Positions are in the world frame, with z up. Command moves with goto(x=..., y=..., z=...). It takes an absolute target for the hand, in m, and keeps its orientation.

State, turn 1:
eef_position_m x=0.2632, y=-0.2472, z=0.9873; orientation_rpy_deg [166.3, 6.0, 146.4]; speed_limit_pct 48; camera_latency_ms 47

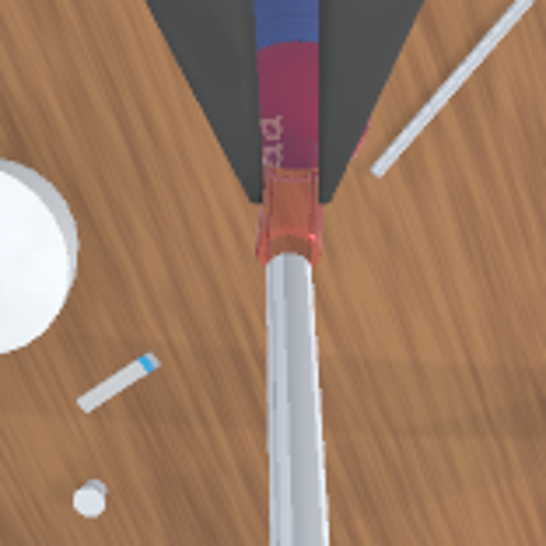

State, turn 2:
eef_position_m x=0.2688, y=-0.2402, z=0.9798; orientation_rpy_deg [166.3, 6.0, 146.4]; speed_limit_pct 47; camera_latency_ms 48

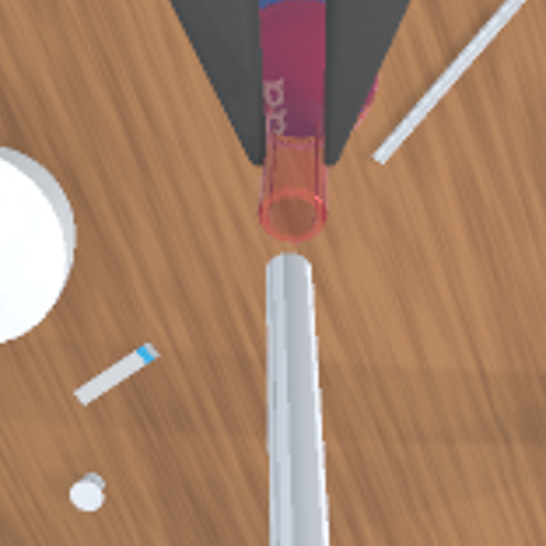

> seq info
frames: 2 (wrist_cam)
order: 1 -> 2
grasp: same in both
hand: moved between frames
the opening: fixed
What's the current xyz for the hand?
x=0.2688, y=-0.2402, z=0.9798
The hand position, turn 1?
x=0.2632, y=-0.2472, z=0.9873
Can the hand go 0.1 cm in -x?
goto(x=0.2678, y=-0.2402, z=0.9798)
